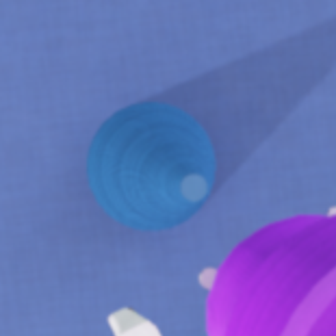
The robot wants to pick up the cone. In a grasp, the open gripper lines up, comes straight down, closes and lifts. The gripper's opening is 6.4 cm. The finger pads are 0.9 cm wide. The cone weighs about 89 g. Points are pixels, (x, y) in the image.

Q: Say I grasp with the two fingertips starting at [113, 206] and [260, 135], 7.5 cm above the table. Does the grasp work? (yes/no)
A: yes
